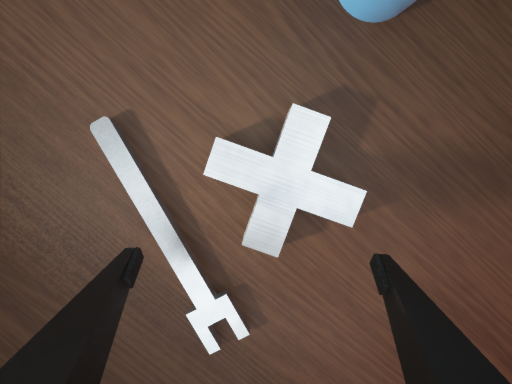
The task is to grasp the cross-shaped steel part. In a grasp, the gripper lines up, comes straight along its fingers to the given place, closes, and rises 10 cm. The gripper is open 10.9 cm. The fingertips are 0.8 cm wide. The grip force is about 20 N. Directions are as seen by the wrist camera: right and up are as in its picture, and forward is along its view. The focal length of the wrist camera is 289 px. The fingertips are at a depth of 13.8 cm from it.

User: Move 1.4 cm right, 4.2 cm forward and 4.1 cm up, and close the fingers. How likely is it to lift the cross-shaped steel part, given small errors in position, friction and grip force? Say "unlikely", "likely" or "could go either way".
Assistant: likely

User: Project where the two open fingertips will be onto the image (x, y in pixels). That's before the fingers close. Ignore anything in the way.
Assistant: (192, 172) and (367, 176)
